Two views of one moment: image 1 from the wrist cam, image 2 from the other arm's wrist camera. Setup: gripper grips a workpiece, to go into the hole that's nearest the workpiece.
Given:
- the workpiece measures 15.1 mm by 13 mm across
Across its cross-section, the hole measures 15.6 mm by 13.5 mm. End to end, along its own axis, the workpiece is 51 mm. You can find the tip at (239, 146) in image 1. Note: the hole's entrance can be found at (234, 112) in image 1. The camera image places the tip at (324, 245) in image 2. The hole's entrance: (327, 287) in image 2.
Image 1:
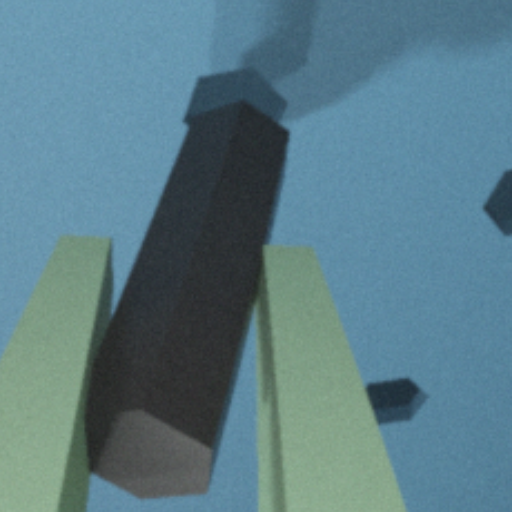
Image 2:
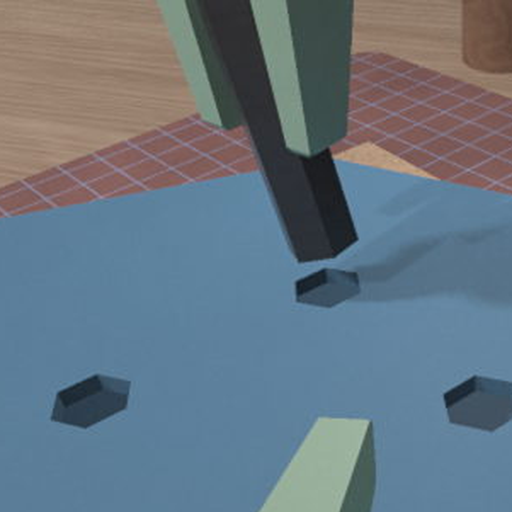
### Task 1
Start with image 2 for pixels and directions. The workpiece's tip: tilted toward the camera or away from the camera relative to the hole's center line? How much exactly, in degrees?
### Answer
6° toward

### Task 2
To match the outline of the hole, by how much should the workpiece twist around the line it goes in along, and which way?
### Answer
Clockwise, 15°.

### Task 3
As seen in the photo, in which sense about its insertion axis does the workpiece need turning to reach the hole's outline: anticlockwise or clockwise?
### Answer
clockwise

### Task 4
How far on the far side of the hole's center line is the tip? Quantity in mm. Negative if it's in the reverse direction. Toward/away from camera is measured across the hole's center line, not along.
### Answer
0.1

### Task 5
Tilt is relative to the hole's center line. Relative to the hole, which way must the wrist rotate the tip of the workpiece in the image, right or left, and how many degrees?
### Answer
Left, 8 degrees
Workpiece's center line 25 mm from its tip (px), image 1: (200, 271)
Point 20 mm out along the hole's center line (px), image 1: (235, 195)
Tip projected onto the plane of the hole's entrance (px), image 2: (331, 286)
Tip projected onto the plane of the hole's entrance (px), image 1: (238, 108)

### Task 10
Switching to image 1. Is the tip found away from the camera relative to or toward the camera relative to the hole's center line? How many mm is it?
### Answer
0.7 mm toward

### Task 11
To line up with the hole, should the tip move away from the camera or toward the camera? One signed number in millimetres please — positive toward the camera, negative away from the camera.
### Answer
-0.7

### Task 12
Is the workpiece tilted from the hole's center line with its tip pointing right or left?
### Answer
Right

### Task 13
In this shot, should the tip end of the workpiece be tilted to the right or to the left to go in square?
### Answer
It should be tilted to the left.
